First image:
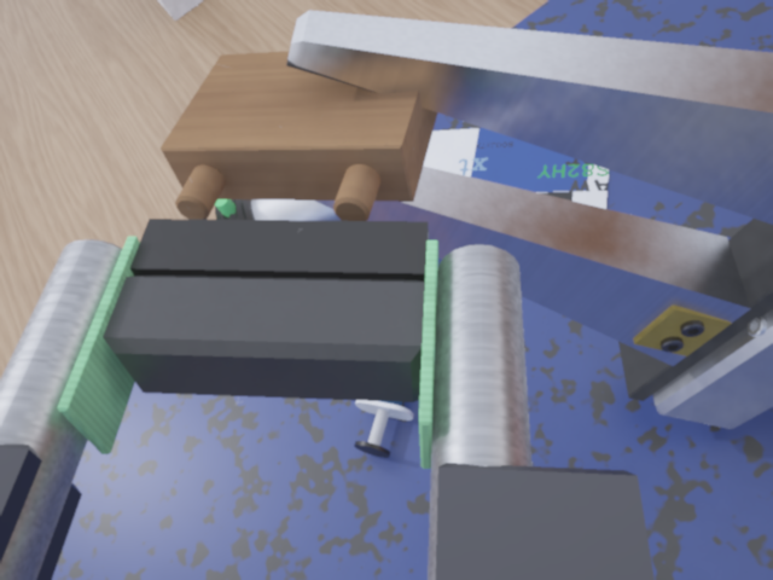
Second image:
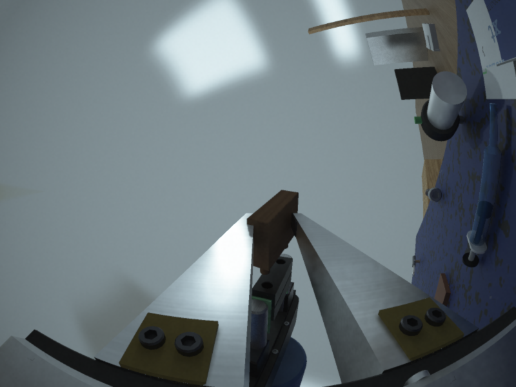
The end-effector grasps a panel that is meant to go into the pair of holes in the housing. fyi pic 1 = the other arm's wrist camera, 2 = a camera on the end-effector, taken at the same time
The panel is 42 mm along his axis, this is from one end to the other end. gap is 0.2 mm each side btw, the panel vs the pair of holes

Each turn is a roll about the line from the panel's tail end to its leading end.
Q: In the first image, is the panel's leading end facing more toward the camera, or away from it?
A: toward
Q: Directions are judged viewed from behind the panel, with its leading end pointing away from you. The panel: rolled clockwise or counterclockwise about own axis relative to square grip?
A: clockwise
